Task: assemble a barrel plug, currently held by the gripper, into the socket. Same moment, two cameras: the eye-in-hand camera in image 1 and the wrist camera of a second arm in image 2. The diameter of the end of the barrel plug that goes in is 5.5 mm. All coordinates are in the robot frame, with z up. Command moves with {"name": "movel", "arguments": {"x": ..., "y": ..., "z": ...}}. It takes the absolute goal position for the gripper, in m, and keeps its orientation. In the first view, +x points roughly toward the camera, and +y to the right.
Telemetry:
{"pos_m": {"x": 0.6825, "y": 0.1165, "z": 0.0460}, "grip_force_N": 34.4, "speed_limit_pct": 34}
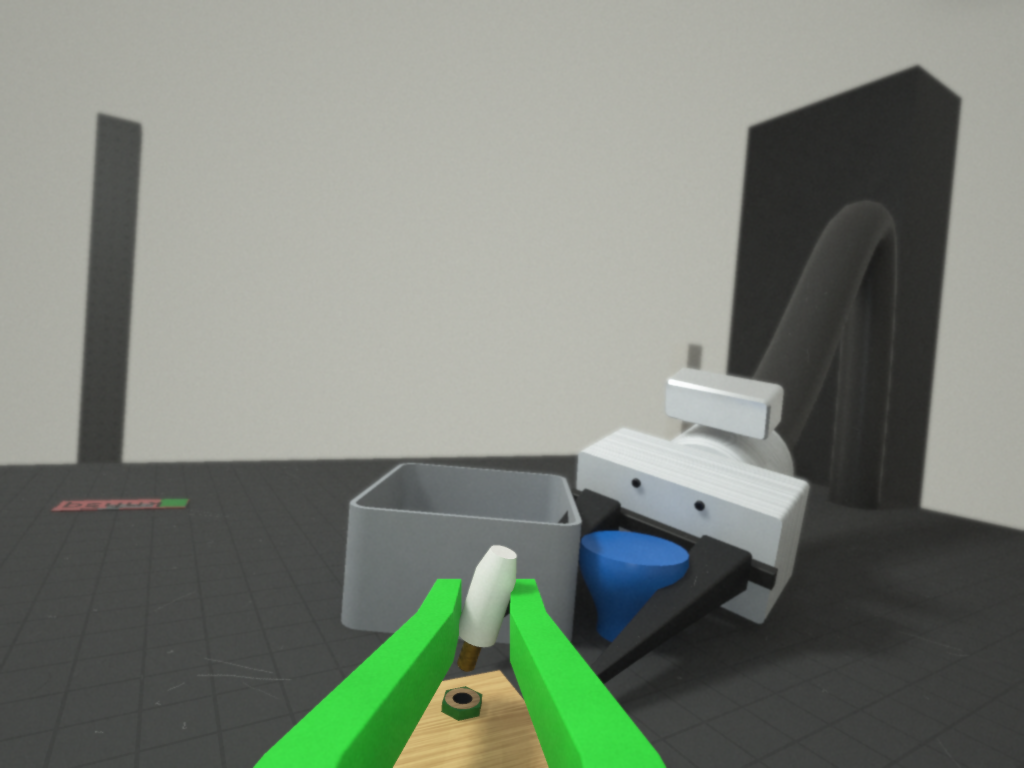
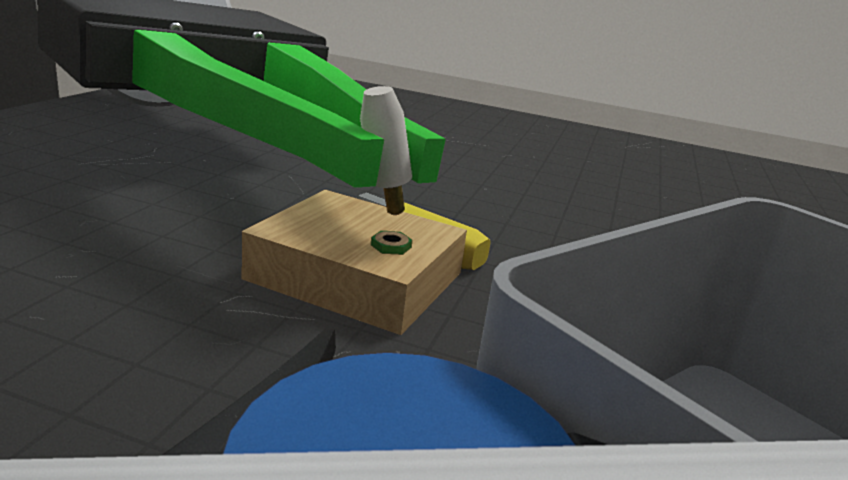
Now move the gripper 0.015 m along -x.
{"name": "movel", "arguments": {"x": 0.6675, "y": 0.1165, "z": 0.0460}}
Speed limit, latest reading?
34%
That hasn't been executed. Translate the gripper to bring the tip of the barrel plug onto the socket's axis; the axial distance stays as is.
{"name": "movel", "arguments": {"x": 0.6832, "y": 0.1165, "z": 0.0460}}
